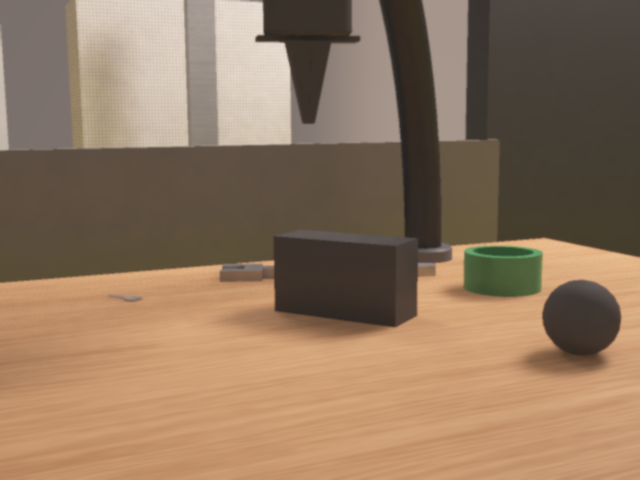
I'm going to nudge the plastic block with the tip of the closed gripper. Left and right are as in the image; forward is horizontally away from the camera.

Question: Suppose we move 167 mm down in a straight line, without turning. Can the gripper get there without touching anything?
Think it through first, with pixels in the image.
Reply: Path of the gripper's tip: [308, 123] to [310, 275]
Height above the table: 211 mm to 44 mm
After 125 mm, a finger hits the plastic block at [310, 238].
Answer: No.
